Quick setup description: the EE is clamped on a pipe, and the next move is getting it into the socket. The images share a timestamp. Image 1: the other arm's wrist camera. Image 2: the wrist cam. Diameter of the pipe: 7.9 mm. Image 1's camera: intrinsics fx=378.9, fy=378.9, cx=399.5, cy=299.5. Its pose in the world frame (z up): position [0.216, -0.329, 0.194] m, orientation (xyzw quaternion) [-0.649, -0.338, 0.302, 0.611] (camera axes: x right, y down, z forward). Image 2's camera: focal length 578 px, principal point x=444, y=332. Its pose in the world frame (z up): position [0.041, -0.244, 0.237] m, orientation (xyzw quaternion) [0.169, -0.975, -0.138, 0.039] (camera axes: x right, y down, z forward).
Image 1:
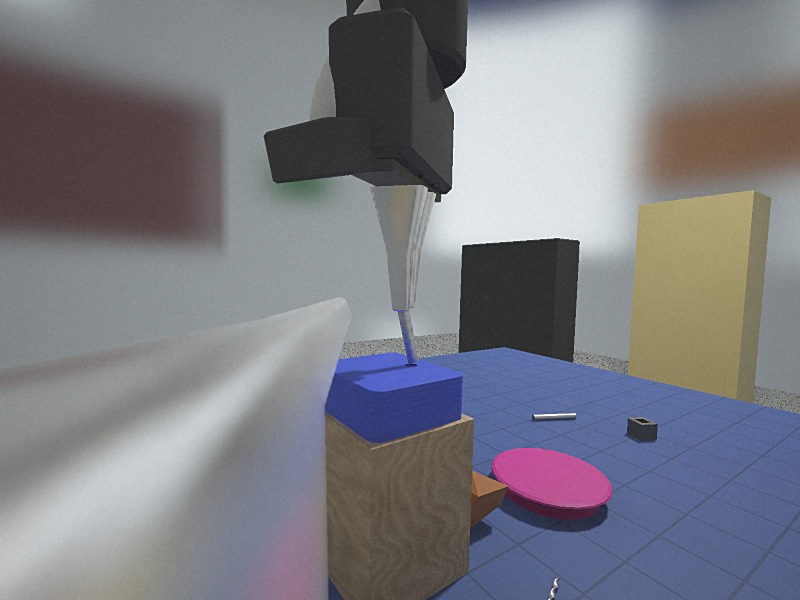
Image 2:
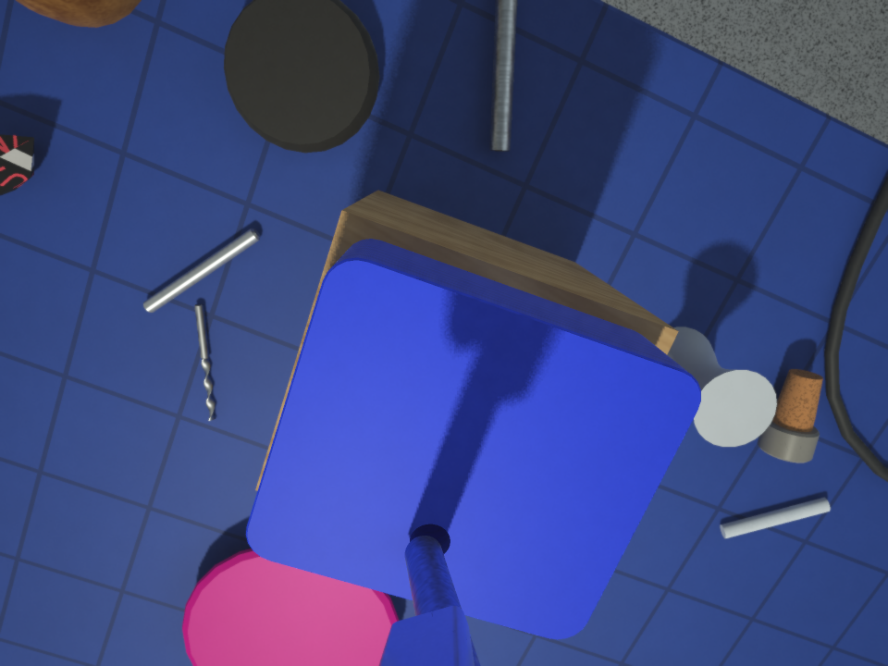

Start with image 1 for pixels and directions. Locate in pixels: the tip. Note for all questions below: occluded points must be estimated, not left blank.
x=413, y=361
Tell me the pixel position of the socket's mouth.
x=411, y=365
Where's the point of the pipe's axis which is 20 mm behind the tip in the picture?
x=407, y=333
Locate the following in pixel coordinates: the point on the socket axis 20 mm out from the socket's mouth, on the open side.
x=411, y=336
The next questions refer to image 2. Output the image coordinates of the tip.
x=423, y=553
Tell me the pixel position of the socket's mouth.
x=430, y=541
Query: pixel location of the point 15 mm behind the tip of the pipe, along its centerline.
x=432, y=590
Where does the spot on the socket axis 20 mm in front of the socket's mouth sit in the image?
x=430, y=611
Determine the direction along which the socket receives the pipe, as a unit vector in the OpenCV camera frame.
[-0.03, -0.28, 0.96]
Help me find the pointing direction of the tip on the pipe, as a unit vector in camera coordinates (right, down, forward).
[-0.15, -0.07, 0.99]
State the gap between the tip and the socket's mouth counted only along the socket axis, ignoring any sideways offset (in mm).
3
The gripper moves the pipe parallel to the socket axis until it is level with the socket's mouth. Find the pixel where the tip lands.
x=423, y=545
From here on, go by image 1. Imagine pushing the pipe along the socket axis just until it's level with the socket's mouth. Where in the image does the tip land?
x=413, y=365
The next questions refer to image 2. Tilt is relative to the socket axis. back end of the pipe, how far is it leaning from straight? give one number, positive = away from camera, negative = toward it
-12°
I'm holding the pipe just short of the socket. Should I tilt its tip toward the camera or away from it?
Toward the camera.
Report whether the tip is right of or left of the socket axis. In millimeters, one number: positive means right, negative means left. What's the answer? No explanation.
-1
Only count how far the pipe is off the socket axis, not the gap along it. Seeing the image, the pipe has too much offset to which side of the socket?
The left
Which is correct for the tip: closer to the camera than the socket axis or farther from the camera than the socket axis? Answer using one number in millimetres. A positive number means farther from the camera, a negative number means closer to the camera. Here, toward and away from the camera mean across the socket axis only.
1
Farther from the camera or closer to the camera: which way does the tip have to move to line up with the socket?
Closer
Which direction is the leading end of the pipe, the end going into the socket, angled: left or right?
left
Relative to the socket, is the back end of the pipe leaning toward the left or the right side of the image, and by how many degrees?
Toward the right side, 7 degrees
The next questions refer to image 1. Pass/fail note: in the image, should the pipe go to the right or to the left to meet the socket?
To the left
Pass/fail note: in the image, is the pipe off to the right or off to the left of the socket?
Off to the right
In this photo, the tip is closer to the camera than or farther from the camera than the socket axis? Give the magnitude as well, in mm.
0 mm
